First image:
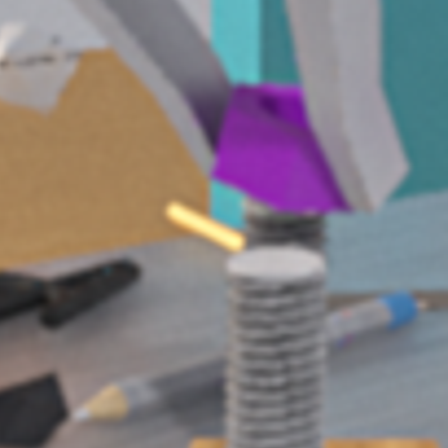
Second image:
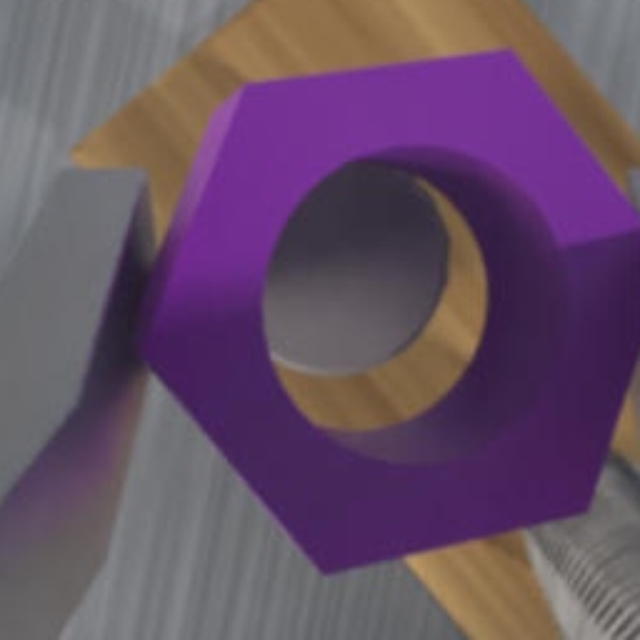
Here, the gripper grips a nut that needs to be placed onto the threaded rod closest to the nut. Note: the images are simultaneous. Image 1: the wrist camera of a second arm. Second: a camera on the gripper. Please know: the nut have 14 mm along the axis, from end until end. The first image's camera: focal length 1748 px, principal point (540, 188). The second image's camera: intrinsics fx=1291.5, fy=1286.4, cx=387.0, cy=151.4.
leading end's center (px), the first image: (285, 182)
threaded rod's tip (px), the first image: (284, 200)
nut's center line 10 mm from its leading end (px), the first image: (299, 130)
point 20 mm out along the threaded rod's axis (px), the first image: (286, 90)
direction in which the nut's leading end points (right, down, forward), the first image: [-0.28, 0.91, 0.31]
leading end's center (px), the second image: (360, 295)
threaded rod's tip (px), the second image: (332, 260)
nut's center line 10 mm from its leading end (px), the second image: (402, 300)
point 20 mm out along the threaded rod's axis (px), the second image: (315, 280)
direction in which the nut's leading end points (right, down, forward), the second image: [-0.26, 0.08, 0.96]
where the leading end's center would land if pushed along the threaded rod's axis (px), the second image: (361, 290)
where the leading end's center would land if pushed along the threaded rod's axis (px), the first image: (285, 203)
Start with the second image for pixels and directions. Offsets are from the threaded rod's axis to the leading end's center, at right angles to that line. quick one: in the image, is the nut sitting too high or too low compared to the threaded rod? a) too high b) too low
b
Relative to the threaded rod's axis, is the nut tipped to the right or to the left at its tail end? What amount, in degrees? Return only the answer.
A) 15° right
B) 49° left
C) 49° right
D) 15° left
A
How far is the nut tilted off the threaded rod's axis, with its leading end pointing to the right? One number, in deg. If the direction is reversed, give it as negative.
-15
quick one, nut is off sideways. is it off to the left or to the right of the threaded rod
to the right
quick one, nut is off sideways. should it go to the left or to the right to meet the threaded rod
to the left
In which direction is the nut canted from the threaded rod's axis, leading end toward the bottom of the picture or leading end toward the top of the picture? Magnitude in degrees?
down, 3°
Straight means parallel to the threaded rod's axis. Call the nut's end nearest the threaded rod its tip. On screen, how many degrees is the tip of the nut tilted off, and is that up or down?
3°, down
